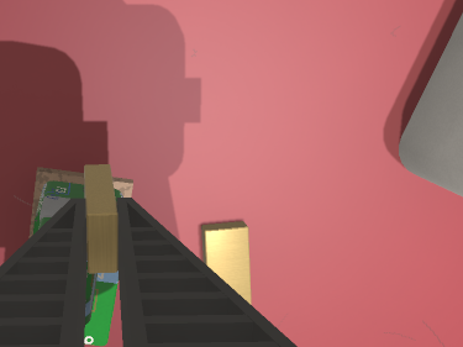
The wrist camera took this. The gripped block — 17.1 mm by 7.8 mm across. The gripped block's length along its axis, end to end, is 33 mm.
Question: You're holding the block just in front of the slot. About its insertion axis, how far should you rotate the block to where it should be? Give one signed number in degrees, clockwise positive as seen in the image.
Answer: +9°
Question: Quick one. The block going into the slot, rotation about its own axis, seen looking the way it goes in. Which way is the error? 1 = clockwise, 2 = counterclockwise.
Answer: 2
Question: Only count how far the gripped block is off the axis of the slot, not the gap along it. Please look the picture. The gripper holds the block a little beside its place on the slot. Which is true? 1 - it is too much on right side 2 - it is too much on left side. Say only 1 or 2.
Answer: 1
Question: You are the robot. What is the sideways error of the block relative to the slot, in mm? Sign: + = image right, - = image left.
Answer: +6 mm
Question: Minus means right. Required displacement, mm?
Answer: 6 mm
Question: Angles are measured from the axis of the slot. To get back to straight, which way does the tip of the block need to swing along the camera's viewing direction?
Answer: Away from the camera
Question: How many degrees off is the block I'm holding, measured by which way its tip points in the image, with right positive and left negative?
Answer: -2°
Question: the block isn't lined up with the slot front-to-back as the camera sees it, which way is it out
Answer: forward, toward the camera
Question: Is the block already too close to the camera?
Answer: Yes
